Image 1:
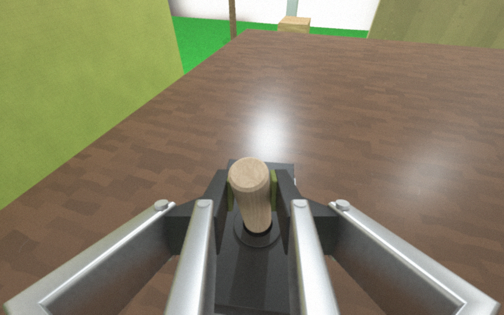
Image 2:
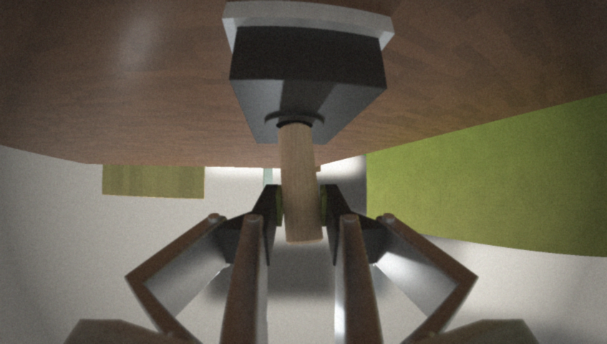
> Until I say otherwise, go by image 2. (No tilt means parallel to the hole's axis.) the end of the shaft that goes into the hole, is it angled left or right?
left

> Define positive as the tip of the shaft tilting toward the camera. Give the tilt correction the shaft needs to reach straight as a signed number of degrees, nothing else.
11

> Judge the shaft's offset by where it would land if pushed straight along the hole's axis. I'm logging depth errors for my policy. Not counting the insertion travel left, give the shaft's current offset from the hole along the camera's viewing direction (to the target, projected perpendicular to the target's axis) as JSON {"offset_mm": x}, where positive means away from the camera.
{"offset_mm": 2}
